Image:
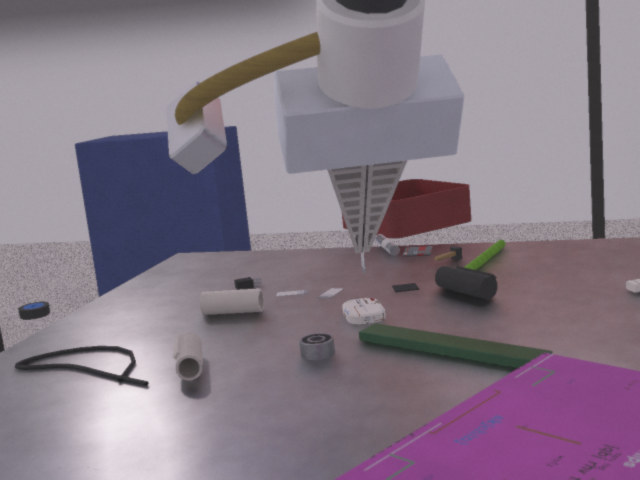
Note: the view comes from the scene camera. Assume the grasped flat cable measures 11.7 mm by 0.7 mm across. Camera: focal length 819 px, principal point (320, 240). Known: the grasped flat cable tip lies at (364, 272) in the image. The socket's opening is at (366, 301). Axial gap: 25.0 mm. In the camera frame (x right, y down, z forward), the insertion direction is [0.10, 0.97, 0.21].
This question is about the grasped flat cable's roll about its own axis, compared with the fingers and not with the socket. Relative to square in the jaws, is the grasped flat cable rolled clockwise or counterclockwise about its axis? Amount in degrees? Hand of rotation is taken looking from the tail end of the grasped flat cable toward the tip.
Hard to tell from this view: somewhere between 27° clockwise and 6° counterclockwise. A closer look or another angle would help.

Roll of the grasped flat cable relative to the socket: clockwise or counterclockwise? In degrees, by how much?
Hard to tell from this view: probably between 23° clockwise and 10° counterclockwise. I'd look again from closer, or from another side.

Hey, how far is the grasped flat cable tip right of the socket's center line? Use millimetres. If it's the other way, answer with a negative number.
0.0

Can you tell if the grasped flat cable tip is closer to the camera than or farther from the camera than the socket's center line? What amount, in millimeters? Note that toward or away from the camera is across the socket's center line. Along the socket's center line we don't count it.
Unclear from this view: somewhere between 10.0 mm closer and 2.0 mm farther. A closer look or another angle would help.

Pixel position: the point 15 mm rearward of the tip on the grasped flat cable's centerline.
(362, 254)

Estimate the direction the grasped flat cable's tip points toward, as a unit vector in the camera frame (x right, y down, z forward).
[0.10, 0.97, 0.21]

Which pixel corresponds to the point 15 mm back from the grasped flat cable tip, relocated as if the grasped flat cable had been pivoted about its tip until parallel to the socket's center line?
(362, 254)

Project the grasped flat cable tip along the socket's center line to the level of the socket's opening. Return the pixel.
(366, 301)

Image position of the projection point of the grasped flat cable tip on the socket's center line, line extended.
(364, 272)
